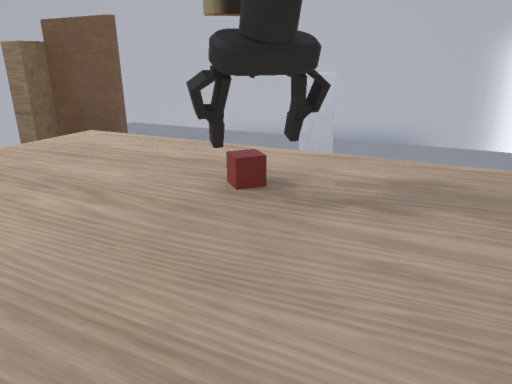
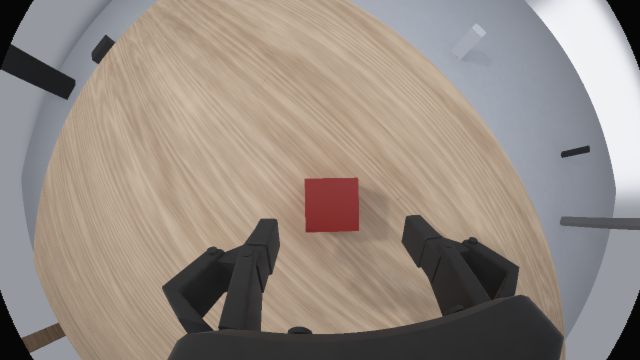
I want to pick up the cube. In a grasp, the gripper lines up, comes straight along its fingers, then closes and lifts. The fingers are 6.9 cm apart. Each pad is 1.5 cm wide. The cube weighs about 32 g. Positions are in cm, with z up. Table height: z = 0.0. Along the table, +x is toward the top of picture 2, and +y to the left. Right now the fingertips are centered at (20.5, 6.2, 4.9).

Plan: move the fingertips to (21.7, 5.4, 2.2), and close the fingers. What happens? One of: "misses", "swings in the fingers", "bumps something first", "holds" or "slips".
holds

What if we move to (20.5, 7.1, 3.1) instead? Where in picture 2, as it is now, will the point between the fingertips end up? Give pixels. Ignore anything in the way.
(325, 228)
